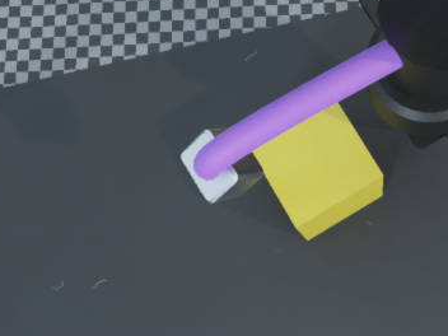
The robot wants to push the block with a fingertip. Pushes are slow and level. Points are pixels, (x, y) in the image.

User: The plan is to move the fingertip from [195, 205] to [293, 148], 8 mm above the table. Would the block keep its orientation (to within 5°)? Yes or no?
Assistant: No
